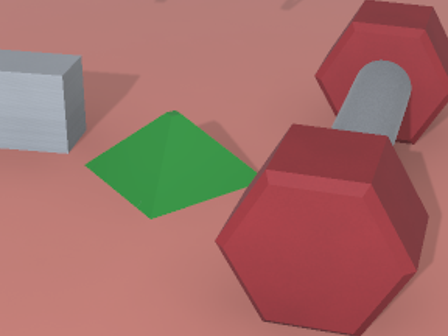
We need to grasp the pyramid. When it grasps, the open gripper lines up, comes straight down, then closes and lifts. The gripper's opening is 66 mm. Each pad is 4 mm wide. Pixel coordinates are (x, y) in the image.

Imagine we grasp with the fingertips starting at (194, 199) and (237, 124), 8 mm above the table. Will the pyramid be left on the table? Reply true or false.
true
